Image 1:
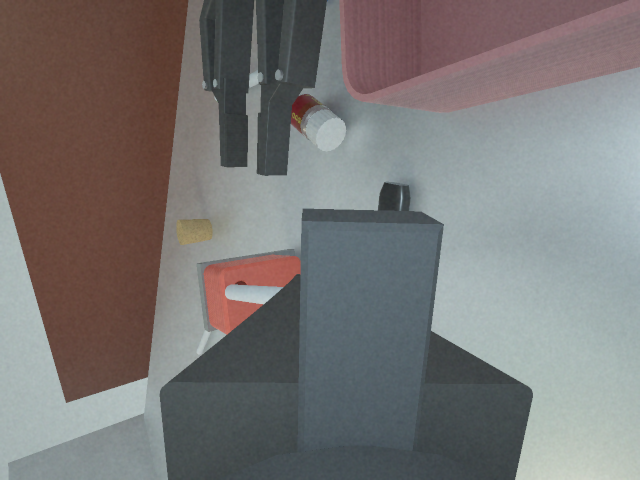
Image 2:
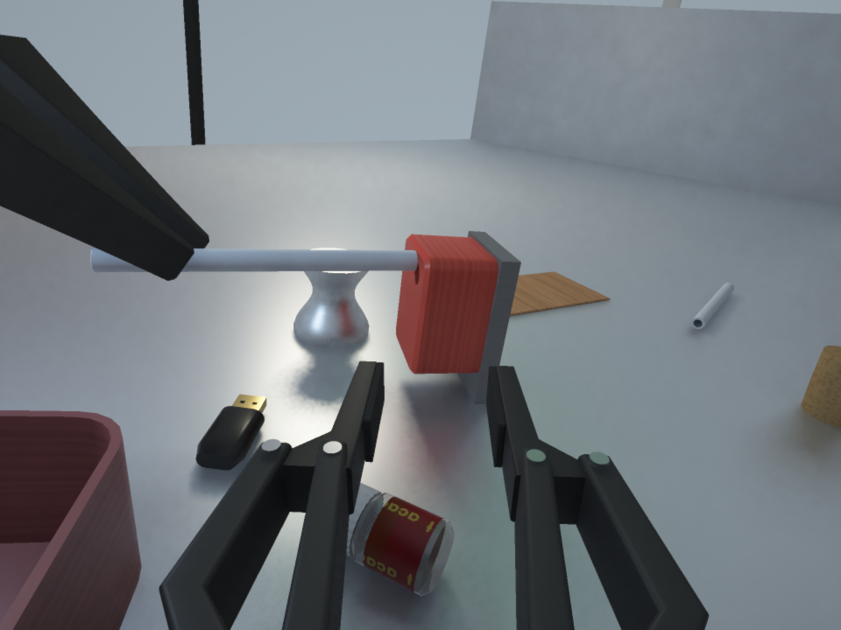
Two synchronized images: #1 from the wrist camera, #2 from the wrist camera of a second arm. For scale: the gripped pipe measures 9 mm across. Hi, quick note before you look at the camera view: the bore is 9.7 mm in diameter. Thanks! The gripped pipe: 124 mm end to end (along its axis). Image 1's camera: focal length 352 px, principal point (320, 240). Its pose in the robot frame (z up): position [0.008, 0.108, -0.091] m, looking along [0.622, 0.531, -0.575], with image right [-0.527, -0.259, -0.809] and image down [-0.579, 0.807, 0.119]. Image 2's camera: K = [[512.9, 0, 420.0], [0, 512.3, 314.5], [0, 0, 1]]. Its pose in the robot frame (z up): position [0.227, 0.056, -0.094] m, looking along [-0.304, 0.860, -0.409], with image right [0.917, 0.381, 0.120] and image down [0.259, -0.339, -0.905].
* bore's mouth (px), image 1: (240, 289)
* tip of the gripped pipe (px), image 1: (232, 292)
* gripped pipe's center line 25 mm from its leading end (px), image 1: (249, 293)
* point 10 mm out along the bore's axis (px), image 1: (247, 291)
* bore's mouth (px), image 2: (416, 274)
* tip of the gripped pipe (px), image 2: (414, 260)
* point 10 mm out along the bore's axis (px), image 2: (394, 273)
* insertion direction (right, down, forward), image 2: [0.97, 0.01, 0.26]
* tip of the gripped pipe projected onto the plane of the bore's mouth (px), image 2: (417, 260)
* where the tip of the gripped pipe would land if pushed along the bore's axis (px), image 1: (231, 291)
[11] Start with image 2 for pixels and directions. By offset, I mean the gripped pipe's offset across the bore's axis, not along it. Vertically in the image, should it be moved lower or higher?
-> Lower
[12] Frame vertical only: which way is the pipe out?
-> Toward the top
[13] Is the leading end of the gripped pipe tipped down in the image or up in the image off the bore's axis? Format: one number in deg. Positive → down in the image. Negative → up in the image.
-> -2
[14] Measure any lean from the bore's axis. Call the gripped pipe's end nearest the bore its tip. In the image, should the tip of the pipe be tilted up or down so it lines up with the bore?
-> down
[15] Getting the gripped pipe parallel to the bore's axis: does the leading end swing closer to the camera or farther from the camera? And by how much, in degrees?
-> 4 degrees closer
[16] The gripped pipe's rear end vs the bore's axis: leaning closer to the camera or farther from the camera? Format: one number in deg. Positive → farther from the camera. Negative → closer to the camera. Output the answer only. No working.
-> -4
